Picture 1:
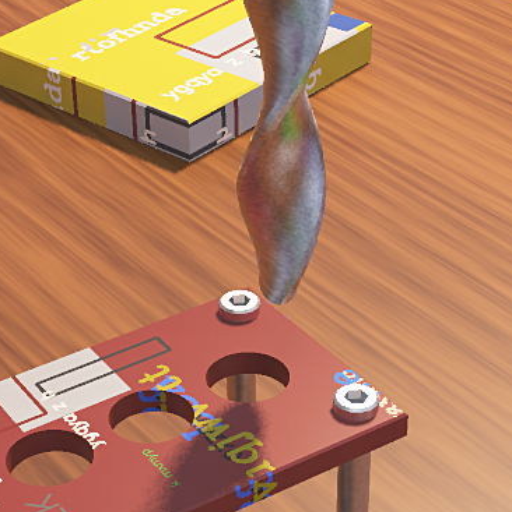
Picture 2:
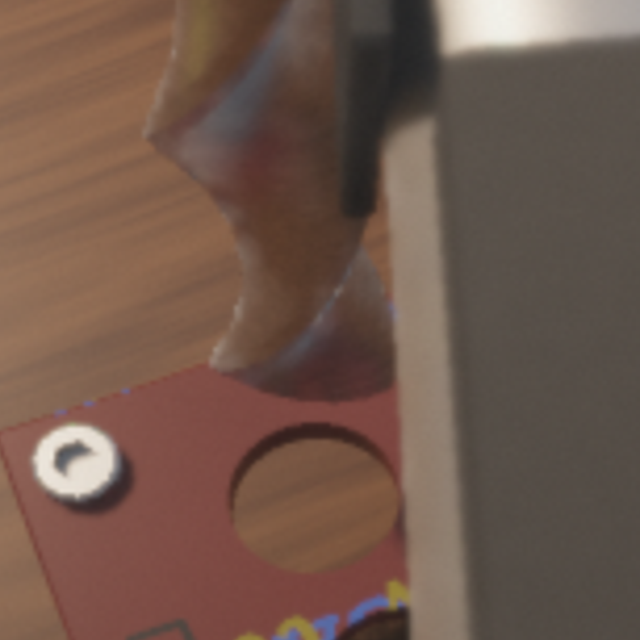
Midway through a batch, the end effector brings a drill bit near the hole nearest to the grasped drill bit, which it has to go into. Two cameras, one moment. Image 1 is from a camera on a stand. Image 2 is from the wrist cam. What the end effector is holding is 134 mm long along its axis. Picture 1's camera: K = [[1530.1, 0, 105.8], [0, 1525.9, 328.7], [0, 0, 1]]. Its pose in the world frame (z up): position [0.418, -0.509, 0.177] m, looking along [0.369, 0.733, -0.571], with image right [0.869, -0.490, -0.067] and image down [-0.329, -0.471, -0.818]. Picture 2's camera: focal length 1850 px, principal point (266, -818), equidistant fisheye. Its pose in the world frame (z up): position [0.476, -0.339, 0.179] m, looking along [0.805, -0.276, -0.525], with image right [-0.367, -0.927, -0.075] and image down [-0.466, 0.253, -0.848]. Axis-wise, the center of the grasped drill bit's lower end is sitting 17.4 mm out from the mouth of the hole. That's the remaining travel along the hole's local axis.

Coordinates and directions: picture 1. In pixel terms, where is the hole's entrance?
(247, 376)
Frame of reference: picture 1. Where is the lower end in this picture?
(278, 281)
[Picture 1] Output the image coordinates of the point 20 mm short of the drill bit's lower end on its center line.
(281, 161)
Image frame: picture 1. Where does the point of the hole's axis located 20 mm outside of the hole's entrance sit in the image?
(245, 268)
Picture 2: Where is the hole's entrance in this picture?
(313, 496)
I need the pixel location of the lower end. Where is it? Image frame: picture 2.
(307, 365)
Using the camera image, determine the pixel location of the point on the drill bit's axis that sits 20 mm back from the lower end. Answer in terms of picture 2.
(283, 242)
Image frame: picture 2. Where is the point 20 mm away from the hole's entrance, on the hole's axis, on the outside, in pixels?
(297, 413)
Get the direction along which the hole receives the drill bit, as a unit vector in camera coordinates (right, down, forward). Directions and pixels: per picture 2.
[0.07, 0.85, 0.52]
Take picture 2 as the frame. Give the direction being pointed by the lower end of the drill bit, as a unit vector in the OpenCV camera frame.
[0.09, 0.86, 0.50]
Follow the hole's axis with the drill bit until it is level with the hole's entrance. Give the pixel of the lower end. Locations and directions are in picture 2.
(320, 442)
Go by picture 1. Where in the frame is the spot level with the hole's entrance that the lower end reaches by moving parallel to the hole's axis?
(278, 374)
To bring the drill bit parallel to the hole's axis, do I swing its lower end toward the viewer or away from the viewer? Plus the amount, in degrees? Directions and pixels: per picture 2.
2° away
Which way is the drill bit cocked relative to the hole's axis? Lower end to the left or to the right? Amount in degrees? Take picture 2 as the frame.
1° right
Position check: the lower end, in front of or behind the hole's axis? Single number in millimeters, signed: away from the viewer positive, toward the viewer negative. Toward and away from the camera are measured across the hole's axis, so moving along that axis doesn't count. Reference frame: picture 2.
4.6
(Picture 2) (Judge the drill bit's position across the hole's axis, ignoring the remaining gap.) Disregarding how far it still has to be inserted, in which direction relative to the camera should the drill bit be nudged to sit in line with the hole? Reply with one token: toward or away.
toward
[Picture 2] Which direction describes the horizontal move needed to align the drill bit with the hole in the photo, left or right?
Left
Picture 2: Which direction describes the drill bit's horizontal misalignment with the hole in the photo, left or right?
Right
